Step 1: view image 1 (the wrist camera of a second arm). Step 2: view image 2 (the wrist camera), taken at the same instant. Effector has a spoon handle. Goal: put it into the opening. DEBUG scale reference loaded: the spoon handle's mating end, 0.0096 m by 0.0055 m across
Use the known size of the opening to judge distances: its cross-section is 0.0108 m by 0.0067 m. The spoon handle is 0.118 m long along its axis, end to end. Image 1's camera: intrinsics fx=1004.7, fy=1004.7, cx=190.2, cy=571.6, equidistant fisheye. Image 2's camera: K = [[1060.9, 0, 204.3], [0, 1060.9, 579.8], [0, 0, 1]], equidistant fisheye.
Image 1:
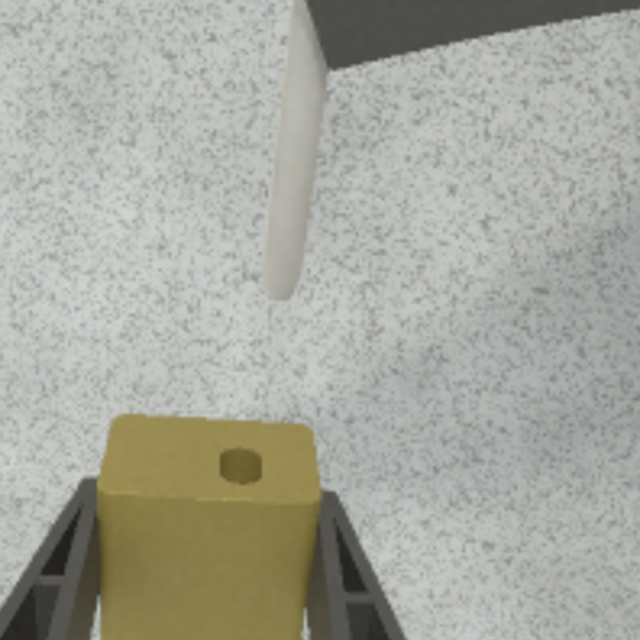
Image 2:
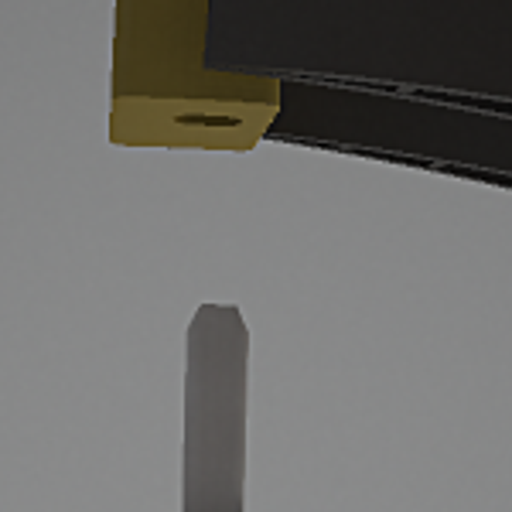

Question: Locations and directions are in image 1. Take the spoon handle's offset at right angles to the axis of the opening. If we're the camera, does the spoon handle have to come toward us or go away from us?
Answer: away from us
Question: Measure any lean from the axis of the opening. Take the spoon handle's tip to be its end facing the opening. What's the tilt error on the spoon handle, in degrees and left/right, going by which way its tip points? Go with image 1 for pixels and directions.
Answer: 2° left
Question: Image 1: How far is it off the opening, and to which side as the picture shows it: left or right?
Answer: 3 mm to the right
